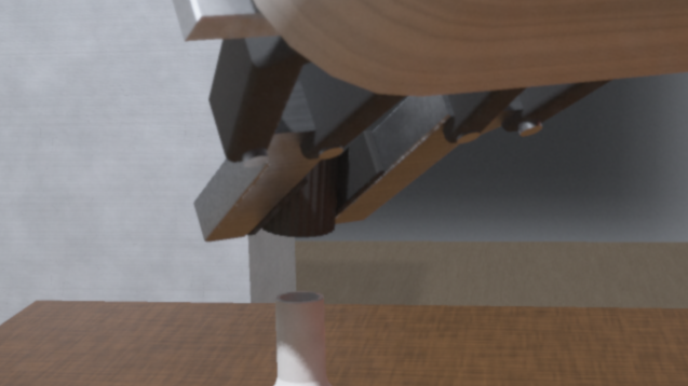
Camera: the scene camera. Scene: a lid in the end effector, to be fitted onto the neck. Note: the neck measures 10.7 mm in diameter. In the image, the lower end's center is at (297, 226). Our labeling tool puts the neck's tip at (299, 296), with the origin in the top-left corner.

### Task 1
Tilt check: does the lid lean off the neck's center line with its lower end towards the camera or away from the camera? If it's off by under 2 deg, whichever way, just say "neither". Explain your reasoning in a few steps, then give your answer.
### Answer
Lower end at (297, 226)
10 mm back along its center line: (299, 181)
If it were straight, that would be at (295, 180)
The difference has a component of 0.8 px towards the camera
At about 0.72 px/mm, that's 0.8 / 0.72 = 1.1 mm
Its rear end leans asin(1.1 / 10) = 6° that way, so its lower end points away from the camera
Final answer: Away
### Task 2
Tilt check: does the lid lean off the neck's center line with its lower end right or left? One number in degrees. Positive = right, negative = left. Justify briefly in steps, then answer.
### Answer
Lower end at (297, 226)
10 mm back along its center line: (299, 181)
If it were straight, that would be at (295, 180)
The difference has a component of 3.4 px right
At about 4.71 px/mm, that's 3.4 / 4.71 = 0.7 mm
Its rear end leans asin(0.7 / 10) = 4° that way, so its lower end points left
Final answer: -4
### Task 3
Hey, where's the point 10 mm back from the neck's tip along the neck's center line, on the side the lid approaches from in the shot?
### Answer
(298, 251)
